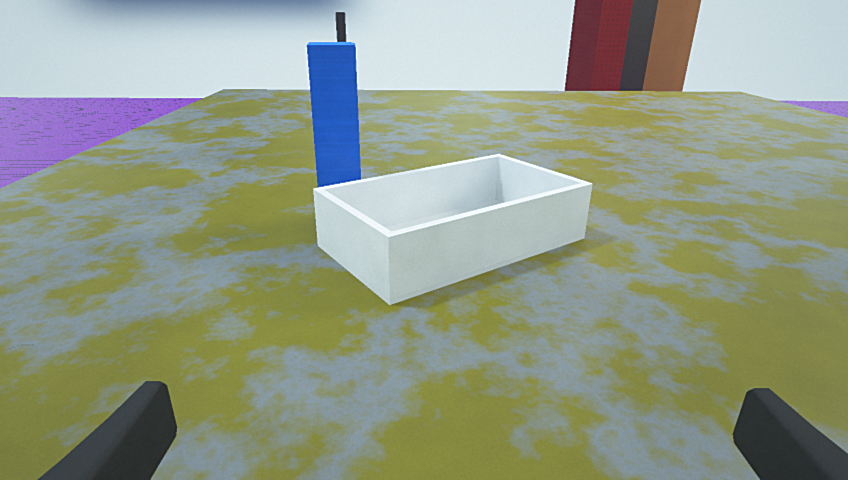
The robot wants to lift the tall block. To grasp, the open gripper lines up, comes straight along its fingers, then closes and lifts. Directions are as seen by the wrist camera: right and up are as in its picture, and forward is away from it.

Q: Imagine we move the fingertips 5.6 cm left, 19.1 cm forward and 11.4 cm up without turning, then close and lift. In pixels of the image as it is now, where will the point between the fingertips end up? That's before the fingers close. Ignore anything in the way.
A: (333, 91)

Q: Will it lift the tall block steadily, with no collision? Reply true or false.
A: true

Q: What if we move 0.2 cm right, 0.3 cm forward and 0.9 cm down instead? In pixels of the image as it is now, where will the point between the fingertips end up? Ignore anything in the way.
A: (465, 450)

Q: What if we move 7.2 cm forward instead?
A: (442, 337)
